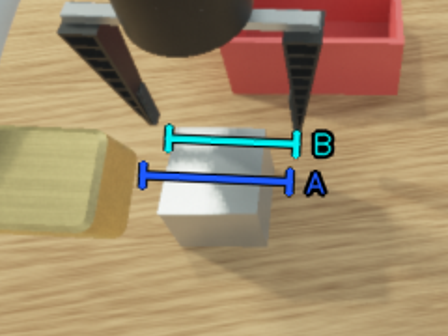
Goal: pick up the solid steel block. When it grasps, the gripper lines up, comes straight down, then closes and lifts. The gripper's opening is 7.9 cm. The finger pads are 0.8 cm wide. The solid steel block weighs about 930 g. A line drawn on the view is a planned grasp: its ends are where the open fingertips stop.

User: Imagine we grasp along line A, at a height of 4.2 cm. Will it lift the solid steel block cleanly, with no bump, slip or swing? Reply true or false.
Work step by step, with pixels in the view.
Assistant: Open fingertips: (142, 175) and (289, 181)
Way in: clear.
The fingers overlap it by 0.5 cm from their tips.
Width at the pads: 4.9 cm
Once gripped, the pads press on it head-on.
Weight: about 930 g
Center of mass: (222, 188), 0.3 cm horizontally from the middle of where it's gripped
The pads can hold that.
Answer: true
